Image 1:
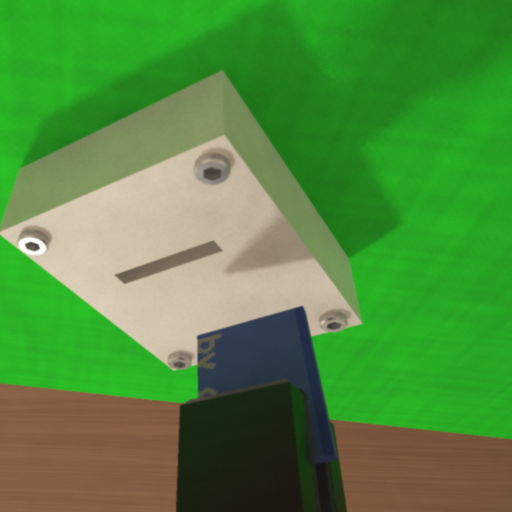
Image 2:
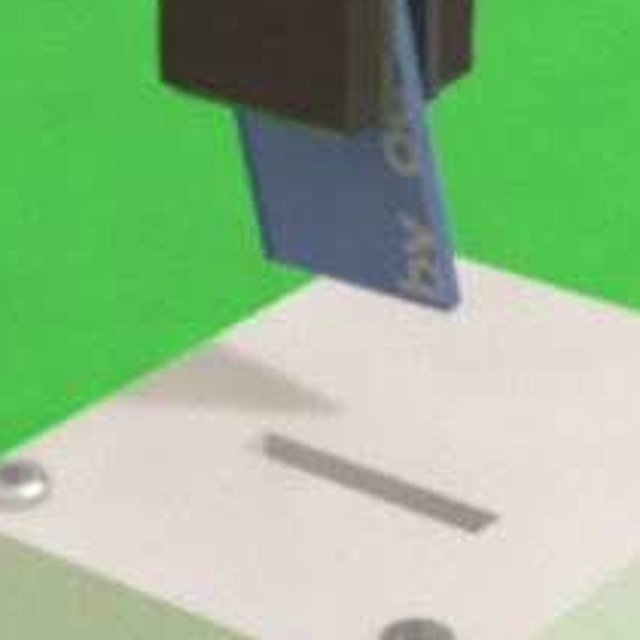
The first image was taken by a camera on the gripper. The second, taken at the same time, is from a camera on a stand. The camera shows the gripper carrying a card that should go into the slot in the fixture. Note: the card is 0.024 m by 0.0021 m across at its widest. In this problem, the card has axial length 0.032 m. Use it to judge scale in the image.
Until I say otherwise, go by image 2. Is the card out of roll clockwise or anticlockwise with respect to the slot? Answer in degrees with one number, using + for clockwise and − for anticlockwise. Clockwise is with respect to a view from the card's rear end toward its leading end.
7

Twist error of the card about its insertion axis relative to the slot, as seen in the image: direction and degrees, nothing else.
clockwise 7°

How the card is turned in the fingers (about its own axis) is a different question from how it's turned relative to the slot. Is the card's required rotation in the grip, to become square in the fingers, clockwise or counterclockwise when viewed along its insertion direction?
Counterclockwise

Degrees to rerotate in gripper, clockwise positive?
-8°

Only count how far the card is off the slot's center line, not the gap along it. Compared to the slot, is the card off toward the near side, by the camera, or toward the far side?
Toward the far side, 19.6 mm.

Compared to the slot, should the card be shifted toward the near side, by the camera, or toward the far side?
Toward the near side, 19.6 mm.

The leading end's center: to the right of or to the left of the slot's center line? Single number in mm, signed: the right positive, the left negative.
-0.6

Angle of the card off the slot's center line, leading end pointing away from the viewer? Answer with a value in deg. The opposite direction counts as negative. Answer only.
3

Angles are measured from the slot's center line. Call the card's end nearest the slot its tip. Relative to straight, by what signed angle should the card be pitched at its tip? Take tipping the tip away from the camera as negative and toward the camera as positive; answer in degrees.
+3°

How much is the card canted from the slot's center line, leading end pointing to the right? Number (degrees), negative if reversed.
10
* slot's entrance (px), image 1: [166, 263]
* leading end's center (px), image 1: [250, 323]
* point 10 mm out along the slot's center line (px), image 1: [164, 302]
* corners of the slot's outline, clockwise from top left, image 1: [113, 274], [213, 240], [223, 250], [124, 284]
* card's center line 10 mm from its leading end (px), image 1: [254, 362]
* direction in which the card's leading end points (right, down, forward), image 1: [0.03, -0.57, 0.82]
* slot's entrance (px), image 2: [367, 481]
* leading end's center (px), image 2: [360, 282]
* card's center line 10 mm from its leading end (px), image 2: [341, 188]
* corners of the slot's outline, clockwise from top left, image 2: [238, 447], [266, 430], [502, 516], [475, 535]
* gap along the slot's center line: 10.1 mm
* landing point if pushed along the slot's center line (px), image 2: [360, 380]
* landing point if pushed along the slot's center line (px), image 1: [247, 283]

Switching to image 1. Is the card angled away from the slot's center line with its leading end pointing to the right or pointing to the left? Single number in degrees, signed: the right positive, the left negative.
-2

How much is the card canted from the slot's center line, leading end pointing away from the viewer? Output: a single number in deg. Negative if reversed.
10

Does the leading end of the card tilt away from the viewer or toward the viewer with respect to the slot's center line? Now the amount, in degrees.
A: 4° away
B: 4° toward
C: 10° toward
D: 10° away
D
